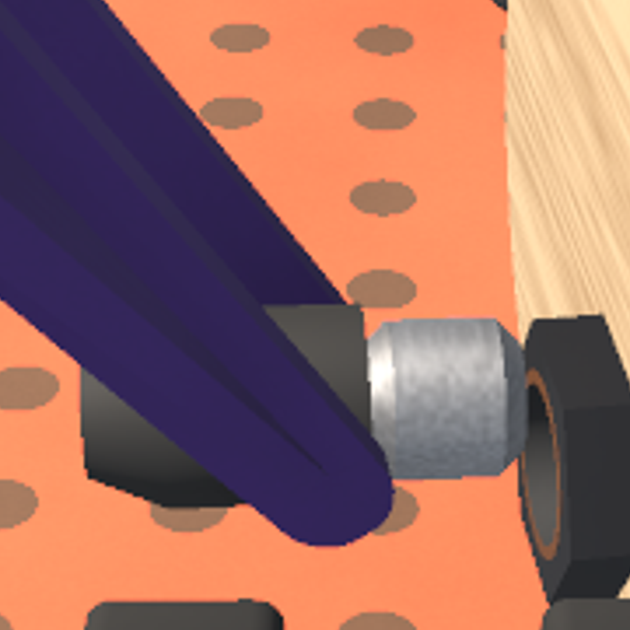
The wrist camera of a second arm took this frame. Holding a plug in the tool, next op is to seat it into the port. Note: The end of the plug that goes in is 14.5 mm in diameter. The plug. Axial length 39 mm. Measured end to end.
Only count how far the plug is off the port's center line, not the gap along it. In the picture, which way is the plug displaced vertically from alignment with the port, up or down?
Up
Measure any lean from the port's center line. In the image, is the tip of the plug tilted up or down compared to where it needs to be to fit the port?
down
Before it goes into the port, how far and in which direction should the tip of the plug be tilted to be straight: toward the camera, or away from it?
2.8° away from the camera
